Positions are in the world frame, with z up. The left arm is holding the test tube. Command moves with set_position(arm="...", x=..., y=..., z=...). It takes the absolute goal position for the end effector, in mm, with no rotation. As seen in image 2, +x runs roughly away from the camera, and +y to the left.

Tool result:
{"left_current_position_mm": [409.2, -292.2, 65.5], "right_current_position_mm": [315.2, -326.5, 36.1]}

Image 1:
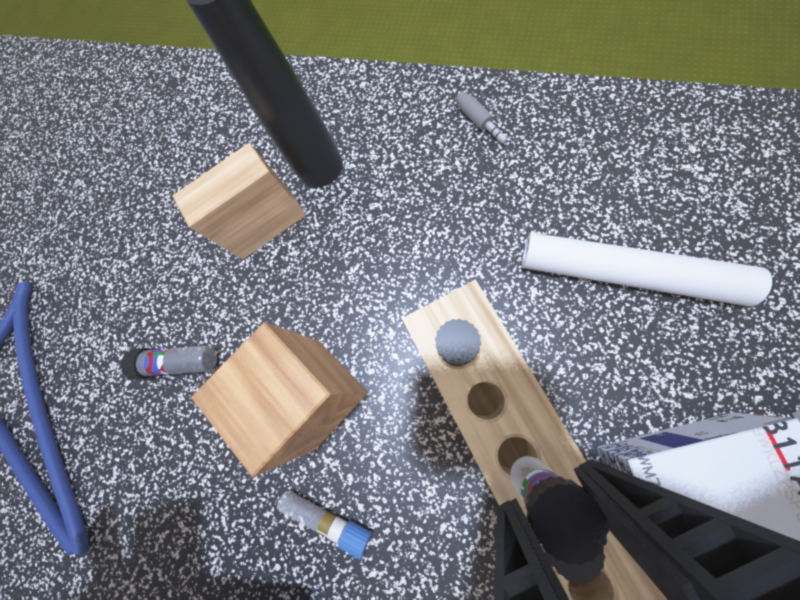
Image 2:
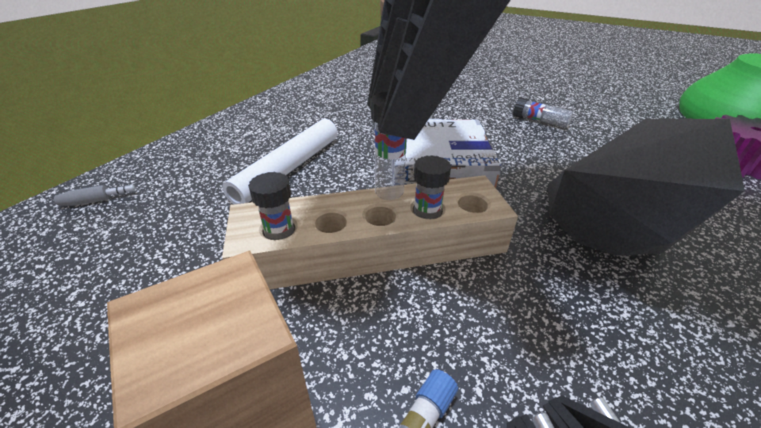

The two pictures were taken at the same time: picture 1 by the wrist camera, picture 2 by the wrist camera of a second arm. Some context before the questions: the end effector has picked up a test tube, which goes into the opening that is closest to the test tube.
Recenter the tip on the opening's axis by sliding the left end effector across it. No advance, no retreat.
set_position(arm="left", x=408.7, y=-288.6, z=65.5)
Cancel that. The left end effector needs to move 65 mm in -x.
set_position(arm="left", x=344.2, y=-292.2, z=65.5)
